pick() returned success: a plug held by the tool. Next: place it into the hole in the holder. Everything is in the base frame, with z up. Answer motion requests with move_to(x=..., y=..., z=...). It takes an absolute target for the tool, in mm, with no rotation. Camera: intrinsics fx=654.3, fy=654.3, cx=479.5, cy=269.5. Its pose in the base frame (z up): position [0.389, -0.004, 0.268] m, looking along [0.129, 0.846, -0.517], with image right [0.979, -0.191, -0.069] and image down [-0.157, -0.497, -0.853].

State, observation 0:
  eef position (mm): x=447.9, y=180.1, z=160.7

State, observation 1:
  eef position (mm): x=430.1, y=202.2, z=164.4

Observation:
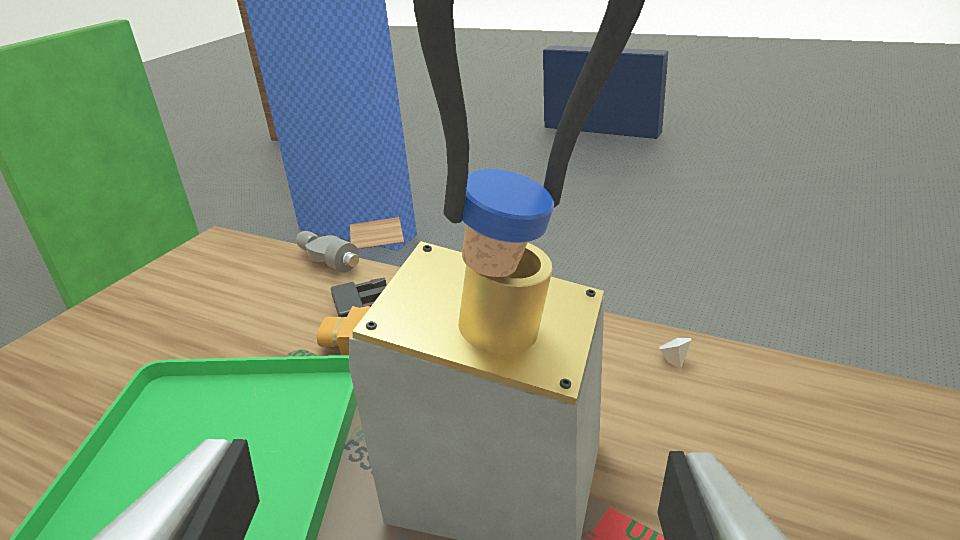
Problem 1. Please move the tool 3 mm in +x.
move_to(x=433.1, y=202.2, z=164.4)
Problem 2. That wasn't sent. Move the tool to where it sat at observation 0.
move_to(x=447.9, y=180.1, z=160.7)
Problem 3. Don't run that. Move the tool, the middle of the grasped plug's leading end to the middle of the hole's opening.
move_to(x=439.2, y=208.0, z=159.3)
